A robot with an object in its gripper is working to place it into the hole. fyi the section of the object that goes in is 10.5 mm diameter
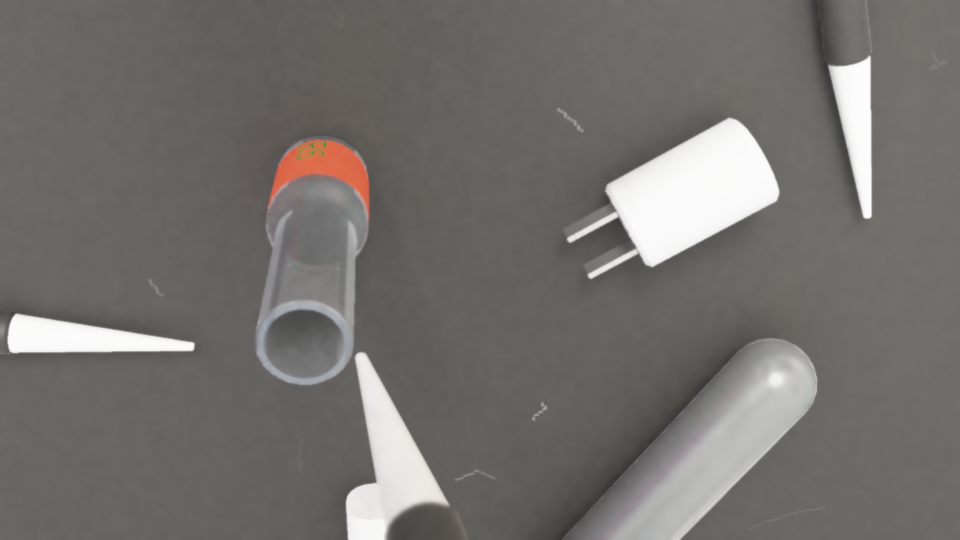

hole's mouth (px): (304, 344)
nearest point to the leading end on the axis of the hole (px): (303, 348)
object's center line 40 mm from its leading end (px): (409, 495)
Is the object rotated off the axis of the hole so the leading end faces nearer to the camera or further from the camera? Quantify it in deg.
nearer, 2°
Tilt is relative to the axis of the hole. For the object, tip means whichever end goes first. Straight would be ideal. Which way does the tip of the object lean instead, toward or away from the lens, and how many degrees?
Toward the lens, 2°
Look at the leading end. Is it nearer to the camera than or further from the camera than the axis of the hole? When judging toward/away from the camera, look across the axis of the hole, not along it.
further
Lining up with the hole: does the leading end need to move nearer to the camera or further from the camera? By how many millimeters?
nearer, 1.4 mm
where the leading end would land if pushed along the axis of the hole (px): (361, 353)
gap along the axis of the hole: 1.5 mm
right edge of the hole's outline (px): (344, 346)
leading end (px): (361, 357)
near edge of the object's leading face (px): (361, 352)
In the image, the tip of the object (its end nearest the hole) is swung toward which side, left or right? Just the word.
left
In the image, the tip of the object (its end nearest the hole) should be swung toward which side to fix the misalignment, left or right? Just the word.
right
